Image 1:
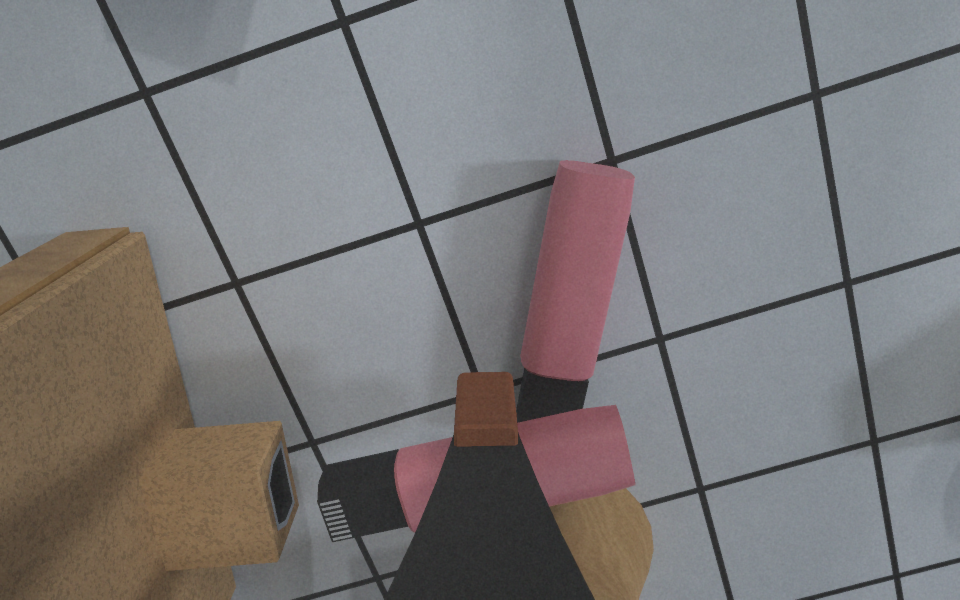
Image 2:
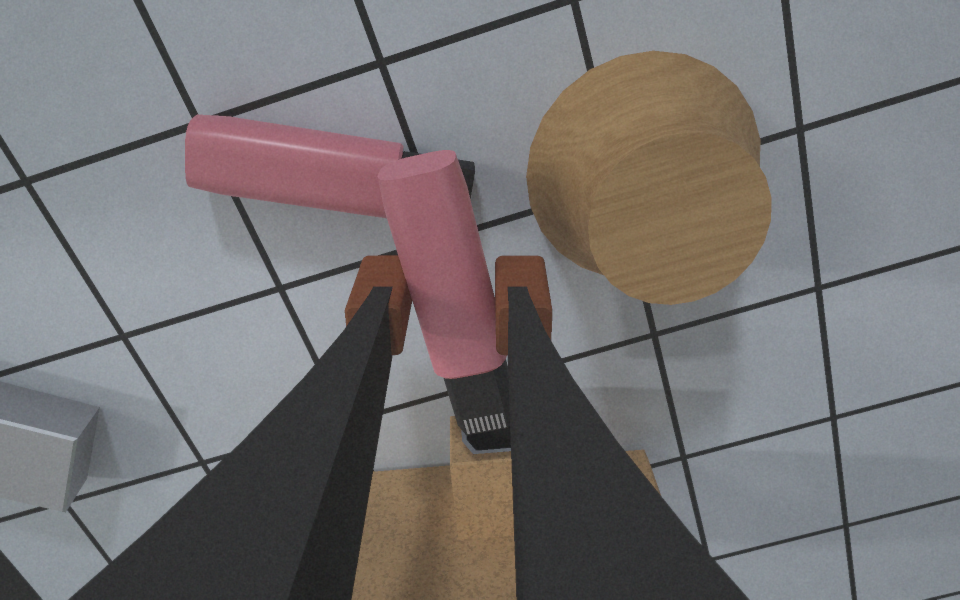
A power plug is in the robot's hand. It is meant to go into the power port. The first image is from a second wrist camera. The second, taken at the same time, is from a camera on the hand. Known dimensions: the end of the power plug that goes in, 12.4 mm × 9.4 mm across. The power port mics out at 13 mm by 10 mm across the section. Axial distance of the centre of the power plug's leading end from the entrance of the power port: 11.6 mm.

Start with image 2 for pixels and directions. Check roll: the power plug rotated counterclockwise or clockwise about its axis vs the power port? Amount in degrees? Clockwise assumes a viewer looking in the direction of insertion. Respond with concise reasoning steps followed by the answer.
Across its tip, its midline runs from (458, 423) to (517, 412)
Matched to the power port, that would run from (458, 424) to (516, 411)
So it's rolled about 2° clockwise
Answer: clockwise, 2°
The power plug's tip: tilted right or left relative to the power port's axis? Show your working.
Tip at (487, 418)
50 mm back along its center line: (424, 192)
If it were straight, that would be at (467, 185)
The difference has a component of 43.5 px left
At about 5.73 px/mm, that's 43.5 / 5.73 = 7.6 mm
Its back end leans asin(7.6 / 50) = 9° that way, so its tip points right
Answer: right
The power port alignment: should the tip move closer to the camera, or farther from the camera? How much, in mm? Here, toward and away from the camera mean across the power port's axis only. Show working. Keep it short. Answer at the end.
Image 2: tip at (487, 418), power port at (495, 434)
Image 1: tip at (329, 507), power port at (280, 489)
Let g be the gap along the axis, d the offset away from image 2's camera, and s the offset to the right in image 2
s ≈ -1.5 mm
In image 2 it looks 3.5 mm out along the axis: 0.79 g + 0.61 d = 3.5
In image 1 it looks 3.9 mm across the axis (down is positive): -0.56 d + 0.83 s = 3.9
Solving: g = 11.5 mm, d = -9.2 mm
Answer: farther, 9.2 mm
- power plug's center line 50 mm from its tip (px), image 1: (597, 450)
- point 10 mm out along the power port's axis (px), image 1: (331, 485)
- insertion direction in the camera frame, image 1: [-1.00, 0.08, 0.02]
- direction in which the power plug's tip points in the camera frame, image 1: [-0.97, 0.22, 0.08]
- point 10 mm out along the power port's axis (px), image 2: (492, 398)
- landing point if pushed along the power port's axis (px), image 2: (491, 462)
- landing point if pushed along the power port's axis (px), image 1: (266, 512)
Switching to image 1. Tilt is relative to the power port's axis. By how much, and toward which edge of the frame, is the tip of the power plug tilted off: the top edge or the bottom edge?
7° toward the bottom edge
